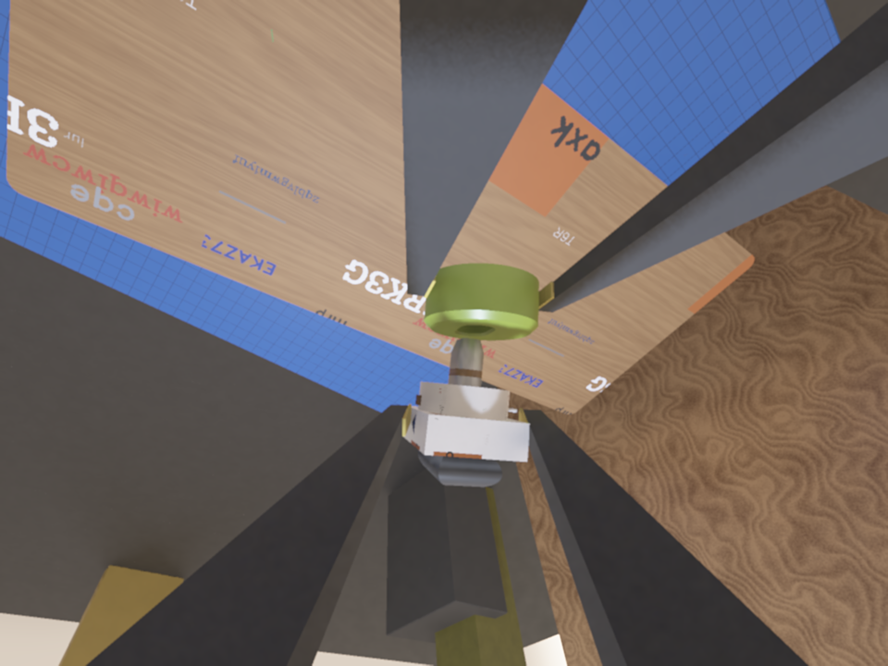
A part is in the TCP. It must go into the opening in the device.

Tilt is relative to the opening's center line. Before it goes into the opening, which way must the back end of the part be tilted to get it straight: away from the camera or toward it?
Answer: The back end must be tilted 4° toward the camera.

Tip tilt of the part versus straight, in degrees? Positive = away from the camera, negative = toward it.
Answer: -4°

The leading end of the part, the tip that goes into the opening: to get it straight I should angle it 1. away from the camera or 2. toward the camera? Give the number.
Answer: 1

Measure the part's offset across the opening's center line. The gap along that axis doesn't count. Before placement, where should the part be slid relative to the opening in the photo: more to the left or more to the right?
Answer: It should be slid more to the right.

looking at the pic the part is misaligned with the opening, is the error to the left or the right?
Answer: to the left

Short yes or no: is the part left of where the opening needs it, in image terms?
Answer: Yes

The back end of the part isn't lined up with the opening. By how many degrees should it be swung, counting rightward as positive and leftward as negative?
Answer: +3°
